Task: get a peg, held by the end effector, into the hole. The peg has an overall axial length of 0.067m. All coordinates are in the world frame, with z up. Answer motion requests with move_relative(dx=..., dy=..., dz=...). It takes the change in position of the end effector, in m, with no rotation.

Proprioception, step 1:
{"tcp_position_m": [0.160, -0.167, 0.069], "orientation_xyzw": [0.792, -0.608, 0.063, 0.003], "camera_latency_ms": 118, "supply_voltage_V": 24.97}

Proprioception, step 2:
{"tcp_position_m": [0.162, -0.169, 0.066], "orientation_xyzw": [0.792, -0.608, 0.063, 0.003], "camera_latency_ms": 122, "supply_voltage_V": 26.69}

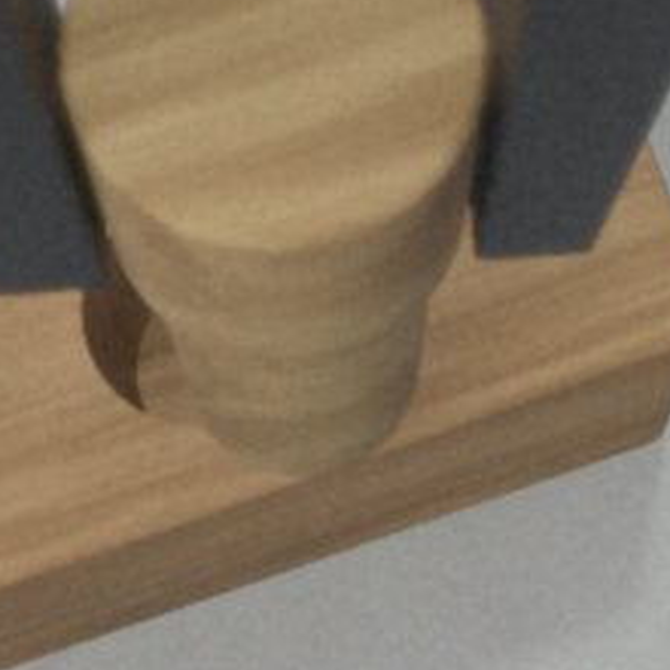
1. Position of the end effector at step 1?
[0.160, -0.167, 0.069]
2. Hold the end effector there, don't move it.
move_relative(dx=0.000, dy=0.000, dz=0.000)
